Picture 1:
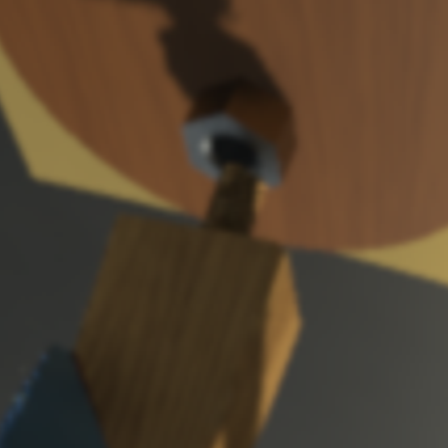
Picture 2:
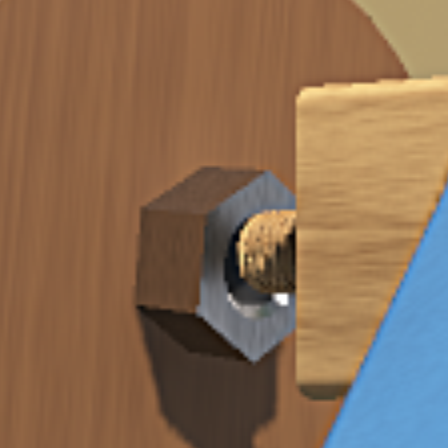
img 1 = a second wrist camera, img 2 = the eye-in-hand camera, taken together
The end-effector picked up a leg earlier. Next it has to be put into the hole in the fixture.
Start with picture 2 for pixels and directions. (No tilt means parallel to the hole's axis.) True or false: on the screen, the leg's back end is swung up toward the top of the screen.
True
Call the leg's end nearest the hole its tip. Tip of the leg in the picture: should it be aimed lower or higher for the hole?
higher
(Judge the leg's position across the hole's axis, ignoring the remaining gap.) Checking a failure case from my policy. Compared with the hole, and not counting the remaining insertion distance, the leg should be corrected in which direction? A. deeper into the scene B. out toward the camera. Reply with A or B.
A
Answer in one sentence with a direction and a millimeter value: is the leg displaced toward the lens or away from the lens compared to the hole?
It is displaced 3.8 mm toward the lens.
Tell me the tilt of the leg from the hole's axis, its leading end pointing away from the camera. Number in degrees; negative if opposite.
5
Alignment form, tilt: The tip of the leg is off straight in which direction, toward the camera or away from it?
The tip is off straight by 5° away from the camera.
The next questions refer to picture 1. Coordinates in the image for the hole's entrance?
[231, 155]
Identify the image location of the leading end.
[242, 180]
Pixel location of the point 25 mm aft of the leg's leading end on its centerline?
[206, 289]
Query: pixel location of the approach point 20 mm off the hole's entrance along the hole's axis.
[194, 231]
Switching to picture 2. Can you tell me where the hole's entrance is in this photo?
[261, 266]
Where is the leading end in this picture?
[266, 253]
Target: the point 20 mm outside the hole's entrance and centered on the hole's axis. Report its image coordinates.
[391, 280]
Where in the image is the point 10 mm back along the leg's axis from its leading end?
[327, 250]
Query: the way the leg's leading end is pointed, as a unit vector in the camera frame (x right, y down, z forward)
[-0.66, 0.08, 0.75]
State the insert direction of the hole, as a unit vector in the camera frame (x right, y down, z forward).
[-0.71, -0.04, 0.71]
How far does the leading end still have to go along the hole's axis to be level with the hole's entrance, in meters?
0.0042 m
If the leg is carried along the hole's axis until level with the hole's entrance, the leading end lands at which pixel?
[240, 250]
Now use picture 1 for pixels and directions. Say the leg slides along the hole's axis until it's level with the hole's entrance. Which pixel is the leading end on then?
[249, 165]
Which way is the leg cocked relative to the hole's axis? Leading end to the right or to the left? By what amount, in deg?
6 degrees left
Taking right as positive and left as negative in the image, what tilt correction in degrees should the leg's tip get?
6°
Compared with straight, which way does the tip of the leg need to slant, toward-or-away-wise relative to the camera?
Away from the camera
